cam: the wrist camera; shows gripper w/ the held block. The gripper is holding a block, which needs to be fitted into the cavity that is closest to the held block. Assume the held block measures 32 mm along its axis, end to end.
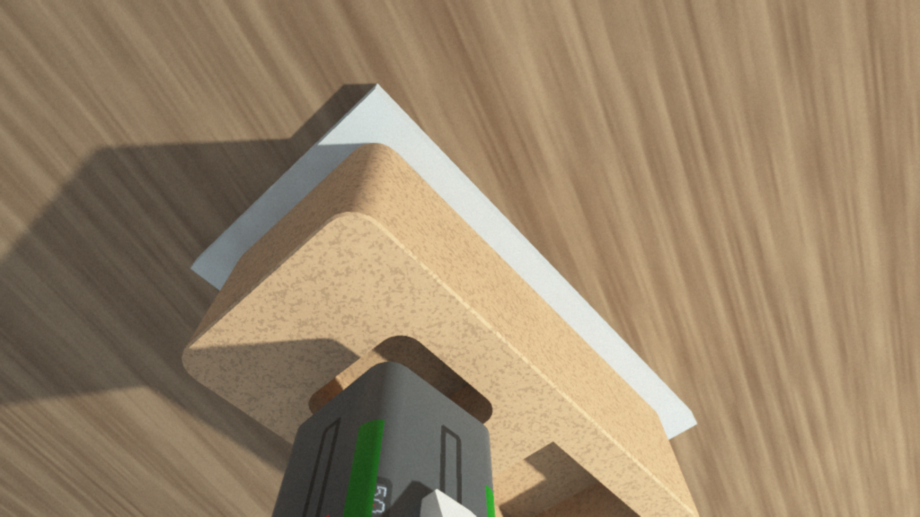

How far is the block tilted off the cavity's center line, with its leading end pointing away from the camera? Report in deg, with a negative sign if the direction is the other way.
0
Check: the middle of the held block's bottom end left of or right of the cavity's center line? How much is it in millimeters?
1 mm left
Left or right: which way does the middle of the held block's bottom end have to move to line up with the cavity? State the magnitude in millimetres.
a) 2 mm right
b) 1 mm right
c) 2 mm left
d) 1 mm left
b
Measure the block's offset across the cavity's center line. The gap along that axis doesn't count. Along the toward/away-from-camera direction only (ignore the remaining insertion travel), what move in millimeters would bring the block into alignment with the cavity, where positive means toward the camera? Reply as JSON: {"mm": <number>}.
{"mm": -1}
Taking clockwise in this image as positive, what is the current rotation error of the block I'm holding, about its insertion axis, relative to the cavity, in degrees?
-3°
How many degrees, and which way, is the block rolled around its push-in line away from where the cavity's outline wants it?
3° counterclockwise.
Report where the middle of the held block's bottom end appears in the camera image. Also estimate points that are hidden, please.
(393, 435)
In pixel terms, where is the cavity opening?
(401, 408)
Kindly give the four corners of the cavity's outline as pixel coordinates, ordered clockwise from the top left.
(298, 404), (401, 326), (502, 411), (400, 477)
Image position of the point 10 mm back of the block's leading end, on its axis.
(388, 478)
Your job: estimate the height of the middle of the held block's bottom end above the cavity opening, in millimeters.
8
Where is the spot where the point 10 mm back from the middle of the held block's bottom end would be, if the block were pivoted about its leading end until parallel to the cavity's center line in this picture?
(388, 478)
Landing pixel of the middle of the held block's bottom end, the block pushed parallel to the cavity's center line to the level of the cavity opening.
(396, 404)
